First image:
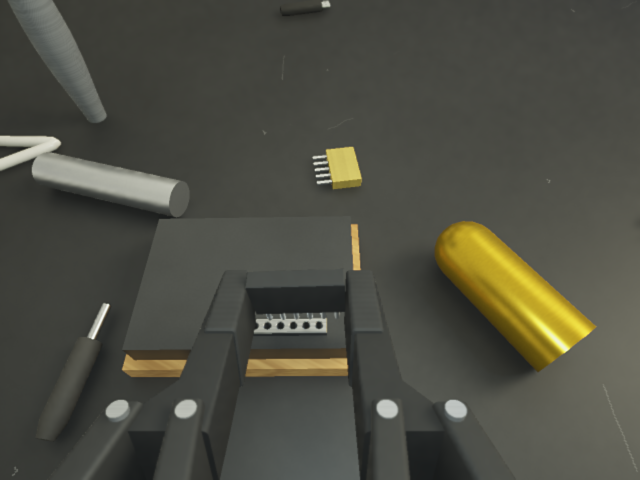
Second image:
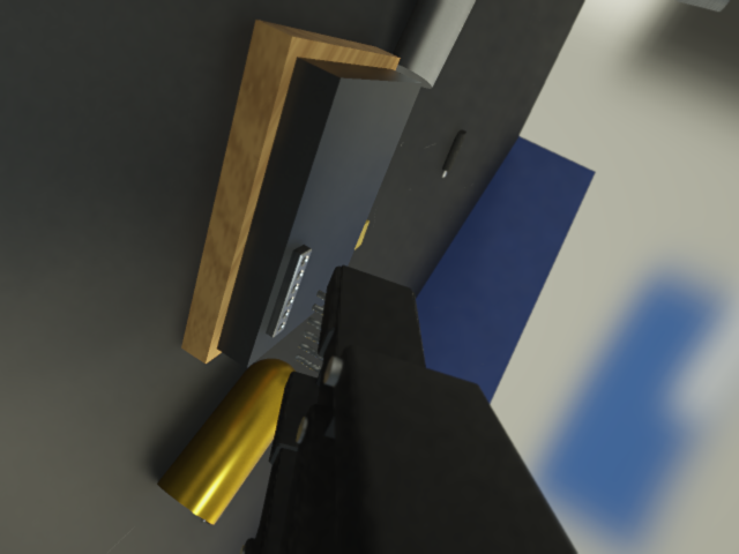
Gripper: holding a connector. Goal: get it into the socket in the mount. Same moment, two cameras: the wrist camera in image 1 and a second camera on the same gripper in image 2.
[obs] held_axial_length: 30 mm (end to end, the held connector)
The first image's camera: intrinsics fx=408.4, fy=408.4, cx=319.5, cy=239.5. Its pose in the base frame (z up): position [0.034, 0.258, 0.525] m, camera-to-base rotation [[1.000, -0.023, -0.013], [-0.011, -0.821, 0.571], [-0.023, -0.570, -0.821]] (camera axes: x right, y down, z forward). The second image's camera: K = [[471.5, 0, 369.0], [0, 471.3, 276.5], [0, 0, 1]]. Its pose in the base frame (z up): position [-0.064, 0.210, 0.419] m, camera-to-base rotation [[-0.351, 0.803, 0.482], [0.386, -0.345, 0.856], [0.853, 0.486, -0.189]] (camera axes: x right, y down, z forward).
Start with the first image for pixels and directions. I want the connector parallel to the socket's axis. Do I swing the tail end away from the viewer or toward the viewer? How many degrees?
0°
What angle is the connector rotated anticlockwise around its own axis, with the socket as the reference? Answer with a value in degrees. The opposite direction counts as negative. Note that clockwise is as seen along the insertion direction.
0
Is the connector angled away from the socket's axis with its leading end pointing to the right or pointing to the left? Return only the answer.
right
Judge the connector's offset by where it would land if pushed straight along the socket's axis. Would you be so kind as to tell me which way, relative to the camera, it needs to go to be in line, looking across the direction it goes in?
Away from the camera
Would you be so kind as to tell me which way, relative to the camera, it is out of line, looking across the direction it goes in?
Toward the camera
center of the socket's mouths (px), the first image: (286, 325)
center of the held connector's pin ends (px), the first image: (303, 317)
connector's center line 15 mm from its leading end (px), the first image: (299, 299)
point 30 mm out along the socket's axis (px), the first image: (278, 289)
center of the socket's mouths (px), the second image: (292, 295)
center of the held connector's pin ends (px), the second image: (306, 326)
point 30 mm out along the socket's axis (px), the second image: (376, 345)
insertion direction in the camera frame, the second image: [-0.85, -0.49, 0.19]
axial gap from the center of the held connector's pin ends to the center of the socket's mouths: 8 mm
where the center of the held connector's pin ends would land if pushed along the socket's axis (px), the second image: (285, 313)
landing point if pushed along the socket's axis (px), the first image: (304, 325)
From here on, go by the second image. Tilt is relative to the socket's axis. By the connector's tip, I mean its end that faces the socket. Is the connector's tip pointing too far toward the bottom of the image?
Yes
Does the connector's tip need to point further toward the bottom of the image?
No
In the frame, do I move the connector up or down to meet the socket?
up
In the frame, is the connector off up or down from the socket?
down
